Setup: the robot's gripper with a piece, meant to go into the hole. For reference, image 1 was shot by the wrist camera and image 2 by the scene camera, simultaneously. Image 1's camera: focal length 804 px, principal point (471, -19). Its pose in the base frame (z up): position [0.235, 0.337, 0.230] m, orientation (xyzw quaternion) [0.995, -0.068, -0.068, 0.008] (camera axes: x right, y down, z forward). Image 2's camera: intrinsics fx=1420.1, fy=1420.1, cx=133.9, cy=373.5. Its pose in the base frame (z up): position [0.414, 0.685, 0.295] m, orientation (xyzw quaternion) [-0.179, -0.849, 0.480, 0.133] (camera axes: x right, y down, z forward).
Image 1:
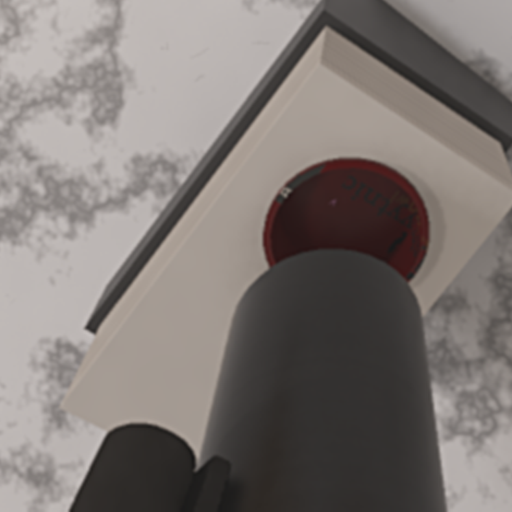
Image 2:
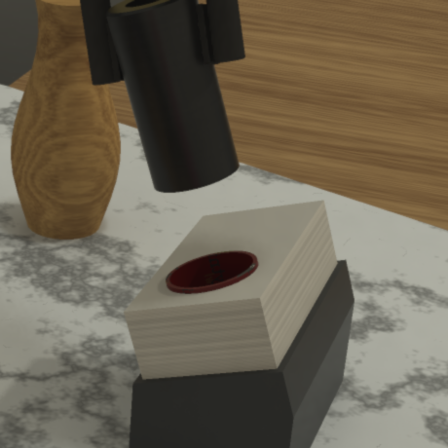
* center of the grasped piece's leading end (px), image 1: (328, 335)
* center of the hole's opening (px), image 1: (347, 237)
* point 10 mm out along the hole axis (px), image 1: (346, 264)
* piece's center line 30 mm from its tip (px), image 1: (320, 491)
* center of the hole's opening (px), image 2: (211, 269)
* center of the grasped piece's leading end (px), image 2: (196, 175)
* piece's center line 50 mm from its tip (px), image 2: (159, 35)
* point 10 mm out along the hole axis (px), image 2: (204, 243)
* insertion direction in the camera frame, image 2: [0.25, 0.89, 0.39]
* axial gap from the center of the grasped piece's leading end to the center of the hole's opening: 3.59 cm
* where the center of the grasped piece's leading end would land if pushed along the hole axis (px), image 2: (220, 270)
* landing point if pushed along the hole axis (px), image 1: (336, 220)
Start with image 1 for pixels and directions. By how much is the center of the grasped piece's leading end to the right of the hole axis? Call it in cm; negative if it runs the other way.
-0.25
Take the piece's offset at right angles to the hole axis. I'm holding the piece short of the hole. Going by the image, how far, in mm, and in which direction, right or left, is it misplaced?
2.5 mm, left
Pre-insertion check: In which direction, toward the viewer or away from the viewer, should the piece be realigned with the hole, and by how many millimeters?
Away from the viewer, 3.7 mm
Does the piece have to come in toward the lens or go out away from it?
out
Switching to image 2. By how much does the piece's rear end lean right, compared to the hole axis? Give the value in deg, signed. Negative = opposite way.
-1
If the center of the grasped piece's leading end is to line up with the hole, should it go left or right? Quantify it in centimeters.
left, 0.31 cm
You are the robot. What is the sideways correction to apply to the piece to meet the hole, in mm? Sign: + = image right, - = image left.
-3.1 mm
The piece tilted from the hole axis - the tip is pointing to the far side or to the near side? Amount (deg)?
0 degrees
